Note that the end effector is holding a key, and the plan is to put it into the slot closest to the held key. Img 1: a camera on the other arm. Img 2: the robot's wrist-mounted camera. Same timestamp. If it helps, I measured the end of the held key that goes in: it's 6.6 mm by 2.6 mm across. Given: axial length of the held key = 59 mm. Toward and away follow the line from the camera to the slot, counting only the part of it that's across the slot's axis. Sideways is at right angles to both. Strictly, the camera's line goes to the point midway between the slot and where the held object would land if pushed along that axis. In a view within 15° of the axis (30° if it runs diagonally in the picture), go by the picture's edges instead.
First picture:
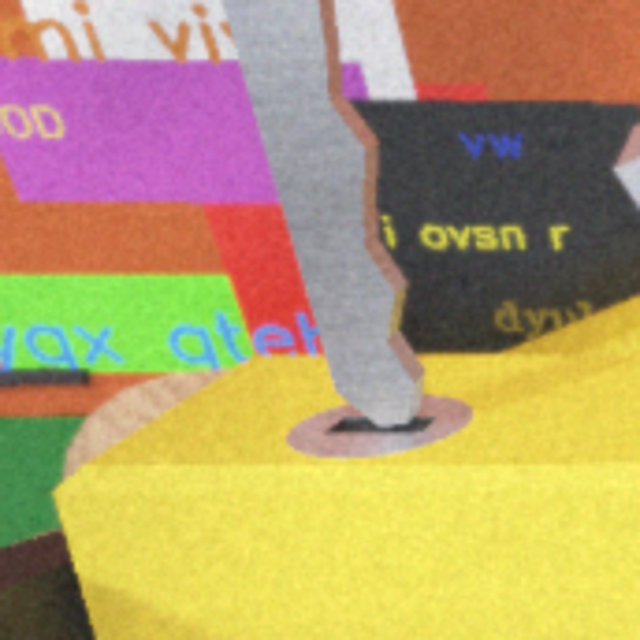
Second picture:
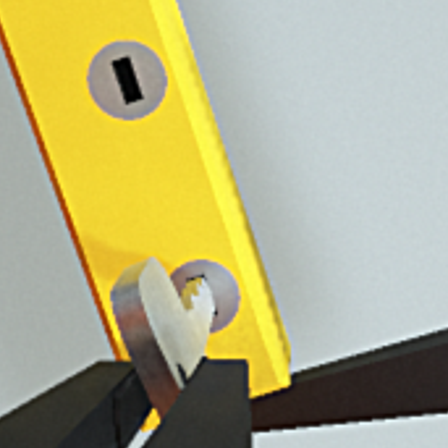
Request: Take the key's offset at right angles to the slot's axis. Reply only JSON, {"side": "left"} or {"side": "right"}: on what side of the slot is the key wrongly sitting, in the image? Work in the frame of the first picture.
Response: {"side": "right"}

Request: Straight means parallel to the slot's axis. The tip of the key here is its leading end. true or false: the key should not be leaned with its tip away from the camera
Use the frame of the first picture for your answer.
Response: false

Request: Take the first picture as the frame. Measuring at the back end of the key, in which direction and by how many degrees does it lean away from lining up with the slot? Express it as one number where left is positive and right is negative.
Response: +4°

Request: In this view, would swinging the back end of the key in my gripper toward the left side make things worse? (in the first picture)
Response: Yes

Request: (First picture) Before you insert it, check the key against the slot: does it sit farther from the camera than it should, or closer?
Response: Closer

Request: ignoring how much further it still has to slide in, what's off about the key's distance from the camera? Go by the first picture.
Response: it's too close
